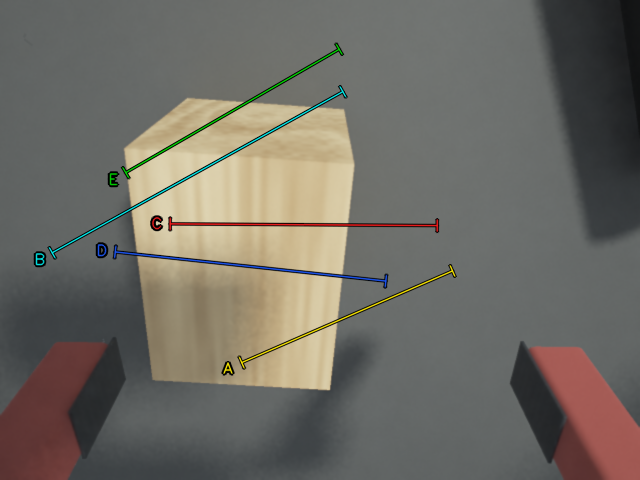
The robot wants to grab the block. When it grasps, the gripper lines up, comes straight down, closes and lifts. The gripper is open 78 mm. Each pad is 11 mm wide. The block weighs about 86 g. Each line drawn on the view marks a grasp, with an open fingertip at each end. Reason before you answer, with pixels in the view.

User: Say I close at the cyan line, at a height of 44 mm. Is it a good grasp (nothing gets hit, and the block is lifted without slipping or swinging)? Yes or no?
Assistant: Open fingertips: (52, 252) and (342, 91)
Way in: clear.
The fingers overlap it by 7 mm from their tips.
They meet a corner or a slope.
That's too steep for friction to hold.
Answer: No
